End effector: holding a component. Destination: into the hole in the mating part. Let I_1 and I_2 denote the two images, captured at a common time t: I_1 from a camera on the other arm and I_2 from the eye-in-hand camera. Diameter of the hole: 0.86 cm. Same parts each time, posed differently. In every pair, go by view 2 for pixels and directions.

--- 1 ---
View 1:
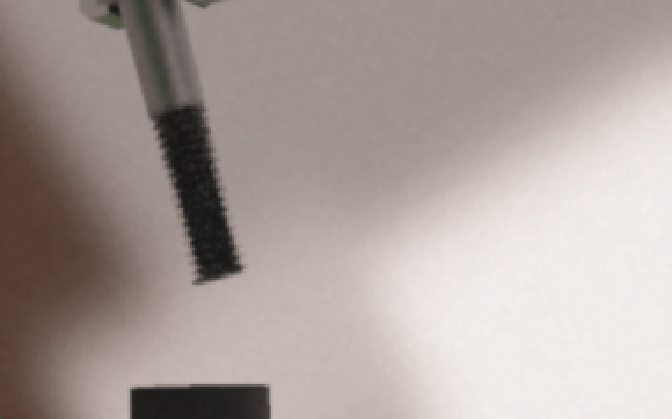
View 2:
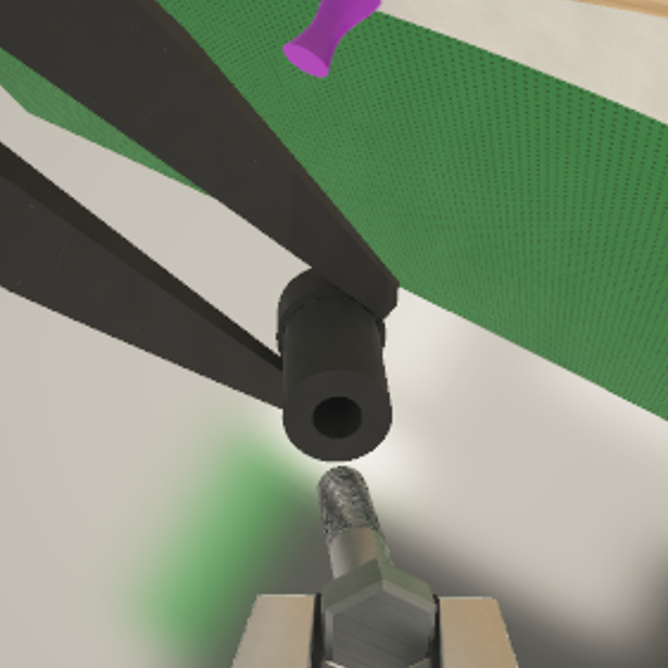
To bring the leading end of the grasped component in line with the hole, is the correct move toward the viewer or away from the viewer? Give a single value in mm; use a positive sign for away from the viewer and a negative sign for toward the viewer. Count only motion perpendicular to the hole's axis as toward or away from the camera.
-3.8

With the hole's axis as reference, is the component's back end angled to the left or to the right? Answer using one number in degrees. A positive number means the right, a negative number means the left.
+4

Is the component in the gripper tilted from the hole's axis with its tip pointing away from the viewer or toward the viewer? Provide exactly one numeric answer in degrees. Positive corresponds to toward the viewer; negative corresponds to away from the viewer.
-15
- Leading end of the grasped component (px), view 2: [341, 488]

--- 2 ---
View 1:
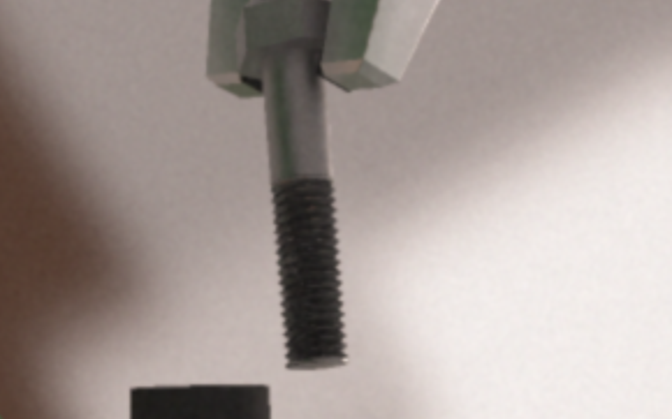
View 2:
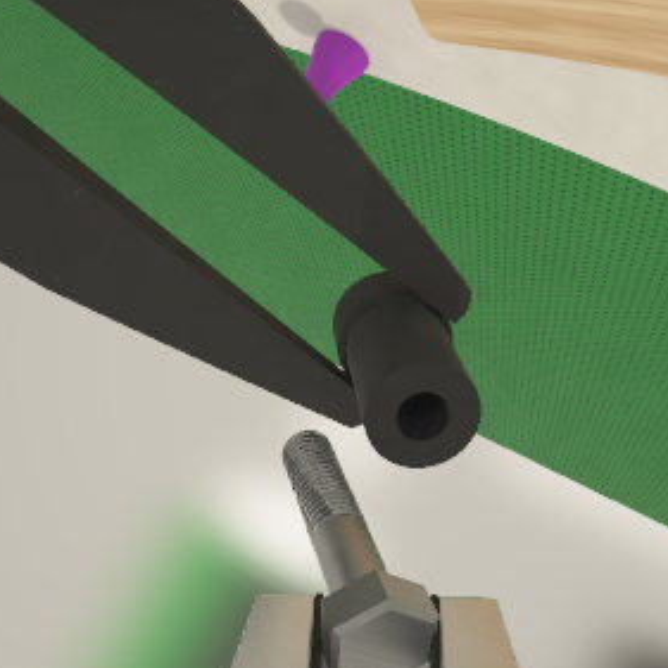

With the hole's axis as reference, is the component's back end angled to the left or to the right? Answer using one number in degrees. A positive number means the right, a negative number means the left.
+7

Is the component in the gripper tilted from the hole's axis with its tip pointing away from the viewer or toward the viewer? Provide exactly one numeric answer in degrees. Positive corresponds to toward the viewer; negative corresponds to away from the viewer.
+4
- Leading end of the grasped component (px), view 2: [306, 451]

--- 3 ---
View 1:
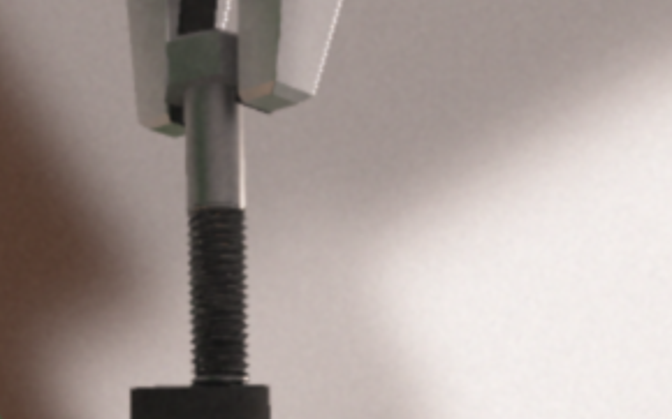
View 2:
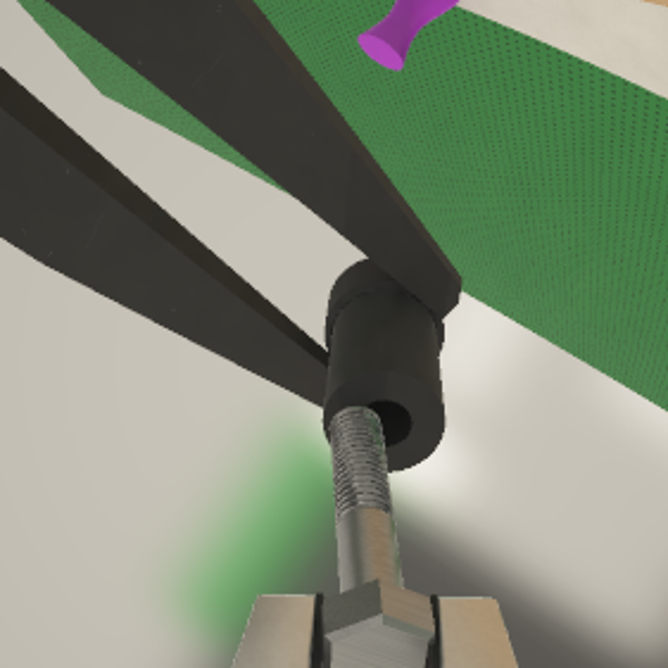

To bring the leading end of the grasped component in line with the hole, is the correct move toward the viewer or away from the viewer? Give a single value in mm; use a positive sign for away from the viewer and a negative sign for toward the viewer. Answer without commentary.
-0.1

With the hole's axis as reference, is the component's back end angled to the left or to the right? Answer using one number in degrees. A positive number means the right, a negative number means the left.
+5

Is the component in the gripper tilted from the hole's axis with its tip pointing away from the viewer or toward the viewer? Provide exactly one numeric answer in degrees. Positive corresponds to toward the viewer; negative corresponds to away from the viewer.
+4
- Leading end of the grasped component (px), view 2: [355, 425]

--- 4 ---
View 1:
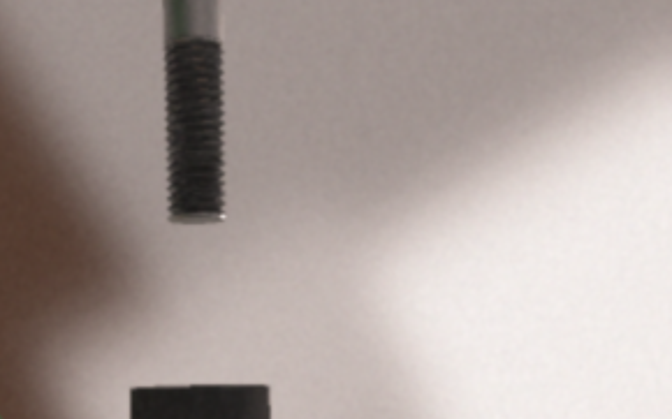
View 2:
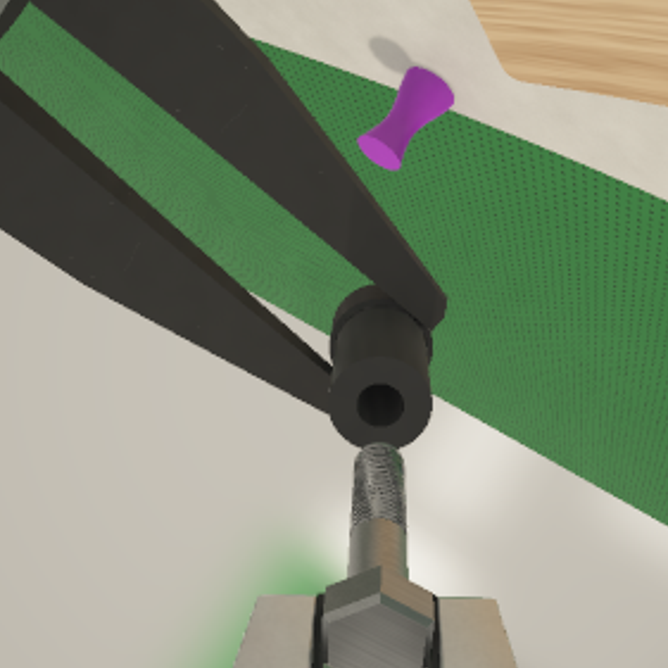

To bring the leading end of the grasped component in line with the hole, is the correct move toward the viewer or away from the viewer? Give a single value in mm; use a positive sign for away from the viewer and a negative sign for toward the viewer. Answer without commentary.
0.0

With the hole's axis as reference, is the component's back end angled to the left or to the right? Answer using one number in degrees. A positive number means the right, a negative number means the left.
0

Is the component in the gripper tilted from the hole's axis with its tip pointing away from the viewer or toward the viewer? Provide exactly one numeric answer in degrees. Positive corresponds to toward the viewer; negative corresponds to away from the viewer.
0
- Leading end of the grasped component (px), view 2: [379, 463]

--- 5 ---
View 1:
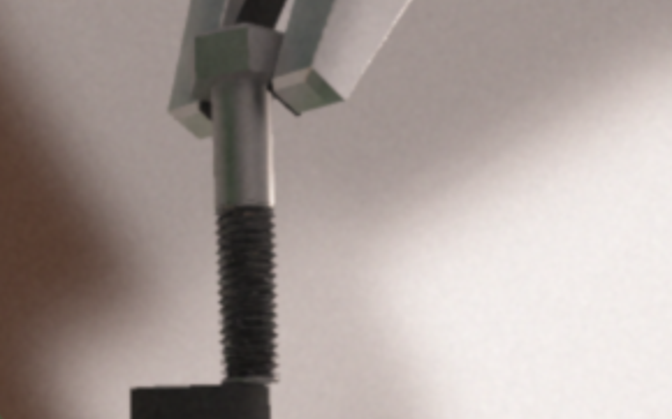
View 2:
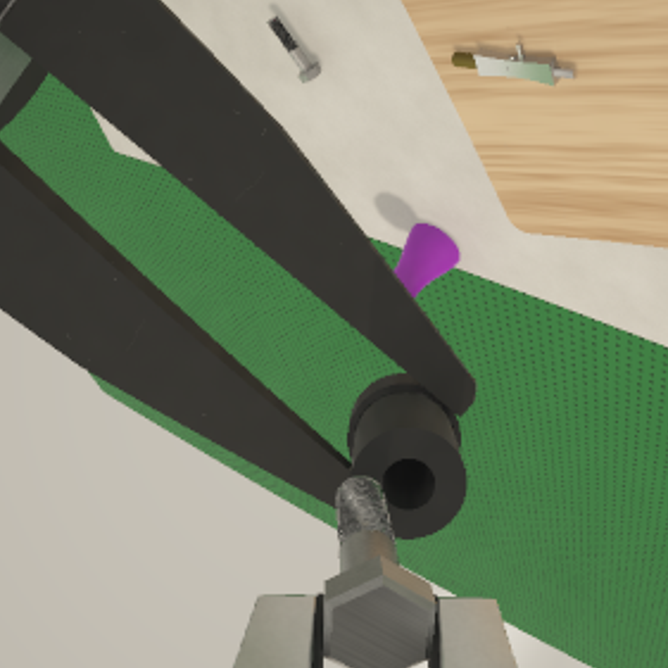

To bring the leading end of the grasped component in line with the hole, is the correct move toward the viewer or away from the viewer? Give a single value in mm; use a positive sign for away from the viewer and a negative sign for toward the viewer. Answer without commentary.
-2.1

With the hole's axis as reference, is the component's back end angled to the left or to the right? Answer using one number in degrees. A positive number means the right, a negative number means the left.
+4

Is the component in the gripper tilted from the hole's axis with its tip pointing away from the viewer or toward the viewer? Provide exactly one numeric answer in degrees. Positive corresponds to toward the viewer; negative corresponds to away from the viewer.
+3
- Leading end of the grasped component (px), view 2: [360, 497]
